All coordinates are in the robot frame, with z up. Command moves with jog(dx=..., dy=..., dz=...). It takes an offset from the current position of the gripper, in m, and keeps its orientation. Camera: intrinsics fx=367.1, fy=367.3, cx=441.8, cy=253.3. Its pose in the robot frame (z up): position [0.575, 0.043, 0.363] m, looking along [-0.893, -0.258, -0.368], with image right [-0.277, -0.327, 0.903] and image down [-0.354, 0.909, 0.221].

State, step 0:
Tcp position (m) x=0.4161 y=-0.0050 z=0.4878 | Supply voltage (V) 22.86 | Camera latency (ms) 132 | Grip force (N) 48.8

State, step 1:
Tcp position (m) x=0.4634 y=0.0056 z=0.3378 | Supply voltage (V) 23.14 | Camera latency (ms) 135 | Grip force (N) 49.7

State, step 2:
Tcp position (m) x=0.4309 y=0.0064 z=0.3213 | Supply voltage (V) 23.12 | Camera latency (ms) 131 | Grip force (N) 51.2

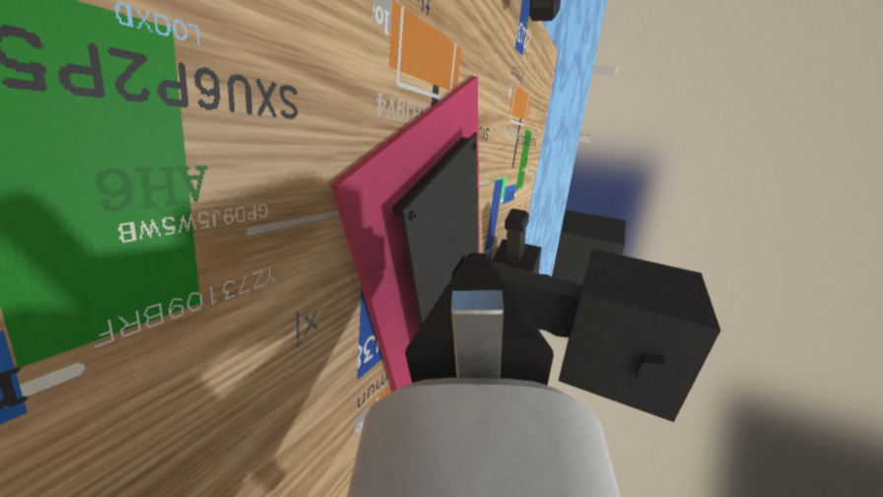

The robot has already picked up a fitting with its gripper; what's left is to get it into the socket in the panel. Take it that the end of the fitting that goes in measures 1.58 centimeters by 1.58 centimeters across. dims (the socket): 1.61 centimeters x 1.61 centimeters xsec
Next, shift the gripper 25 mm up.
jog(dx=0.0000, dy=0.0000, dz=0.0250)
